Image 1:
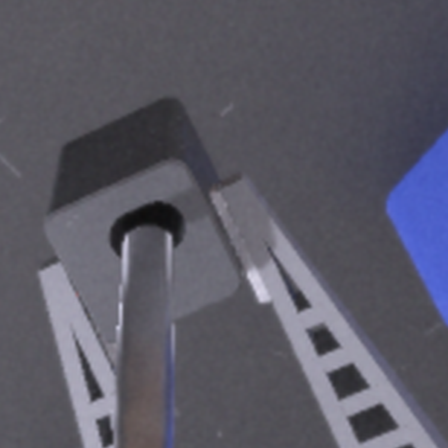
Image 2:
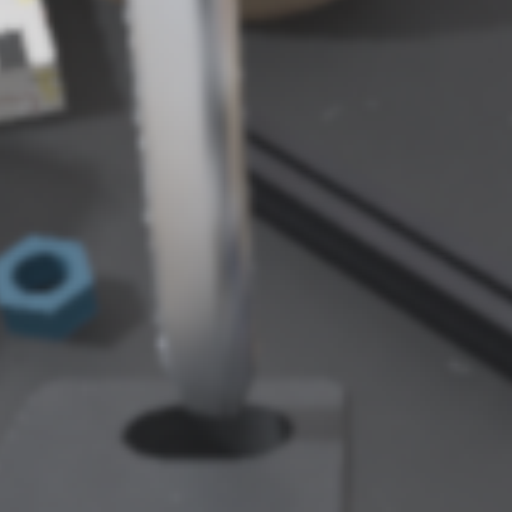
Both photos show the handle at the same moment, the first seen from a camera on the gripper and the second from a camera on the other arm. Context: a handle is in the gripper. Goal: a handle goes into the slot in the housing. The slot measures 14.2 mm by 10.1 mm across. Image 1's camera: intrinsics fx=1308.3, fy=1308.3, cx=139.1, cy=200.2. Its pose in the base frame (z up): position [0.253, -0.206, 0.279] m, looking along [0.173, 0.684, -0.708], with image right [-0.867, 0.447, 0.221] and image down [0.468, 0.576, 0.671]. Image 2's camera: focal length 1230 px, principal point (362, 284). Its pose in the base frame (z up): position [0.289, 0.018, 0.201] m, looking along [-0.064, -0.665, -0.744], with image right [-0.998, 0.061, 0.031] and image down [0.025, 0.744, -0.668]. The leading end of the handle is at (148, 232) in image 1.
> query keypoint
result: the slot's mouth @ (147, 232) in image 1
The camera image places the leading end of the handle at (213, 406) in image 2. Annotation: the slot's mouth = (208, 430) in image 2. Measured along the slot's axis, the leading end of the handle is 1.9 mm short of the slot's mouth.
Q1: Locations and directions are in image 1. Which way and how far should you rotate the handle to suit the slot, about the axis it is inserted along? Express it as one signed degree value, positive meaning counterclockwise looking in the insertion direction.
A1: +24.9°
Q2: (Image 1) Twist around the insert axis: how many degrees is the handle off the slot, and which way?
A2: 24.9°, clockwise
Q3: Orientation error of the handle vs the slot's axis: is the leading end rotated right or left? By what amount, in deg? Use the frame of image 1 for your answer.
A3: 0.6° right
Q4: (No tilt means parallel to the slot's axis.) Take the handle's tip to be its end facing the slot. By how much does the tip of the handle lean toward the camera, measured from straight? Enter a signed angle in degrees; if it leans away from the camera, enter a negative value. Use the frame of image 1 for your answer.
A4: 1.9°
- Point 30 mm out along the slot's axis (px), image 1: (147, 300)
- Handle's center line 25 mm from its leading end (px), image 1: (147, 293)
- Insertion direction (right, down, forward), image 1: [0.01, -0.34, 0.94]
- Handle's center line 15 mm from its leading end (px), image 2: (200, 236)
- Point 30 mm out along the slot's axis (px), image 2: (189, 70)
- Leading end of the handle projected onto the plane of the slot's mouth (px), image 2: (214, 427)
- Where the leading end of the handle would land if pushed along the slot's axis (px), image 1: (148, 228)
